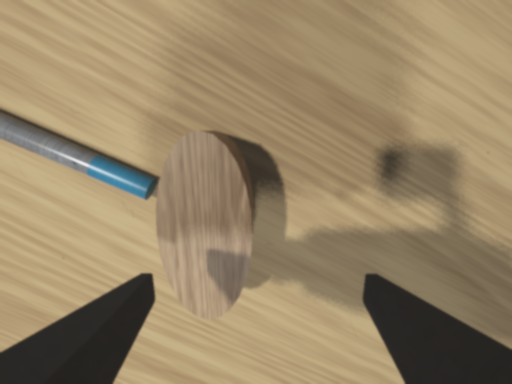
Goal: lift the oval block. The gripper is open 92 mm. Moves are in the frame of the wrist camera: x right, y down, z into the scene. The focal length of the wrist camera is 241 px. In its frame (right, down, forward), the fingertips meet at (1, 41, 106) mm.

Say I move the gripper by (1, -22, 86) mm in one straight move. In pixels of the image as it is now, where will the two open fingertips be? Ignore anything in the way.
(200, 216) and (316, 216)

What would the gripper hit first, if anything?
The oval block

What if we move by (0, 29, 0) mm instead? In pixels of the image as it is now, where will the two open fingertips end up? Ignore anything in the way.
(154, 351) and (363, 352)

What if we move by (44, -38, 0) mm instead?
(255, 200) and (465, 199)
